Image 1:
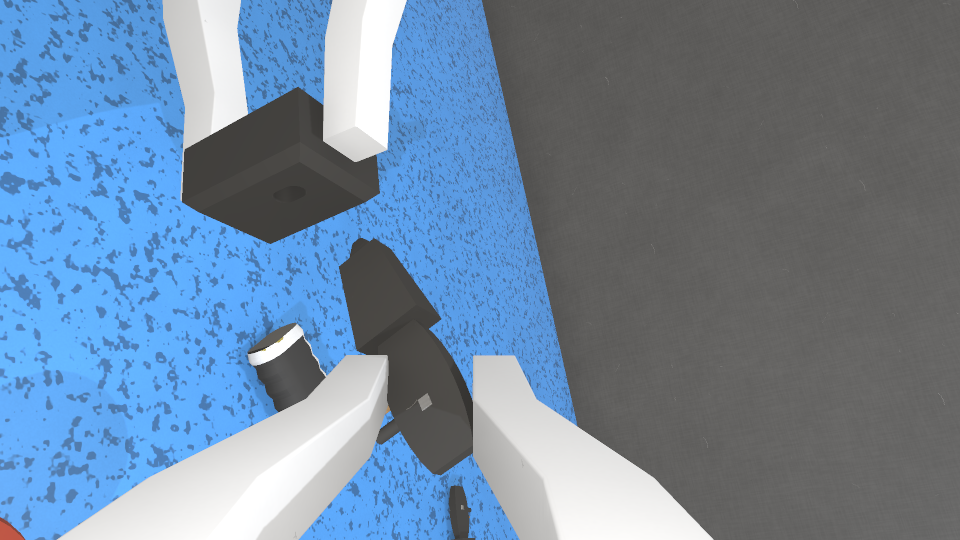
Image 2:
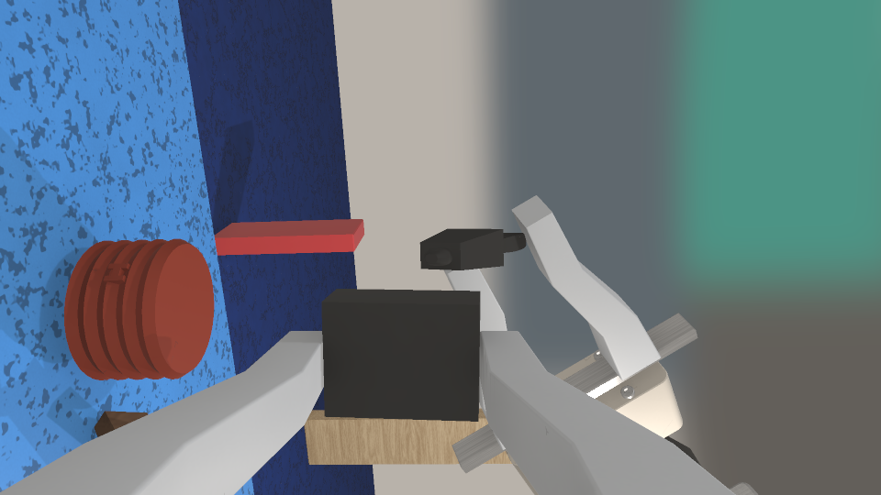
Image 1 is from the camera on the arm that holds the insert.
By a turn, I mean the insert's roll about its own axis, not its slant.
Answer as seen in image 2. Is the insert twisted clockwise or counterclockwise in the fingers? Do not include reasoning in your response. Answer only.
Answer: Clockwise
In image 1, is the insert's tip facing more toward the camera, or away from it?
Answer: Away
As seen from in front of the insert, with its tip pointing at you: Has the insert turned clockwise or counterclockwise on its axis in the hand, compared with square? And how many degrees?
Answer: 32° clockwise
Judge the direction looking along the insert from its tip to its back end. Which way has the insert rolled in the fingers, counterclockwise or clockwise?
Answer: Clockwise
